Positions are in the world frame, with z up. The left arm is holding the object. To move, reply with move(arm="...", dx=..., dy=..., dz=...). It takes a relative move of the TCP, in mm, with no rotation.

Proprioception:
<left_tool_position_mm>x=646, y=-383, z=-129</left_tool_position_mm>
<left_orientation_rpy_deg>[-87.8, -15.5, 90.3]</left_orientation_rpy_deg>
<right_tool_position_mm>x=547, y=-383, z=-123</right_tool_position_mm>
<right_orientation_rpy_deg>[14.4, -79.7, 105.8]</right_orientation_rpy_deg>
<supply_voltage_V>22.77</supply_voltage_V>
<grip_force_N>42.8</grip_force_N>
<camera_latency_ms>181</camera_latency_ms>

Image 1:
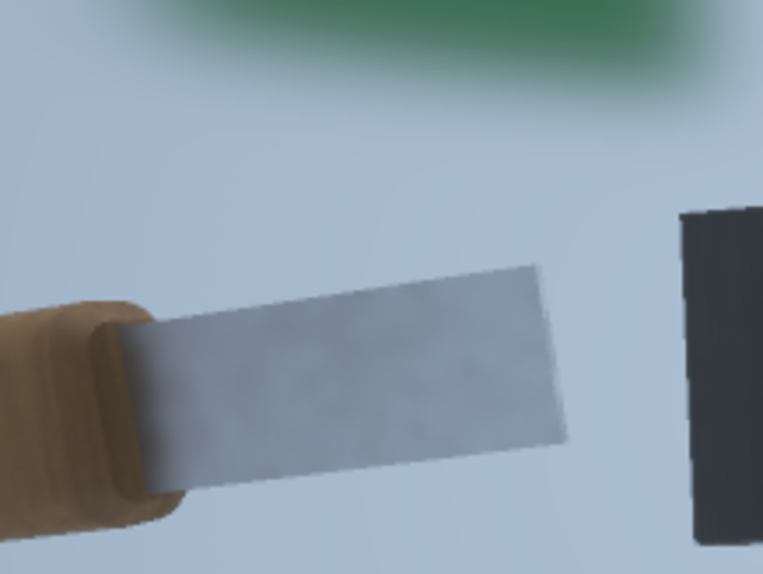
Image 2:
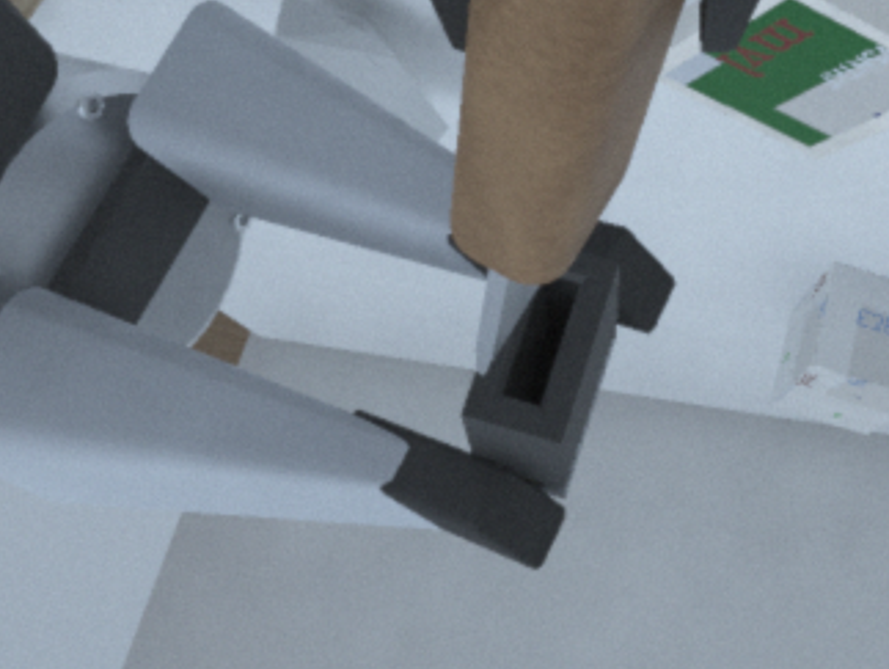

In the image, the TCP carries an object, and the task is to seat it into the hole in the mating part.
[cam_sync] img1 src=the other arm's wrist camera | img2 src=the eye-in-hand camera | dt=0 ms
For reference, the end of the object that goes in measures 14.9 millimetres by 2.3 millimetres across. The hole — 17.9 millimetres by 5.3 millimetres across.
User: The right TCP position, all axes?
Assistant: x=547, y=-383, z=-123
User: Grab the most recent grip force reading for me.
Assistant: 42.8 N
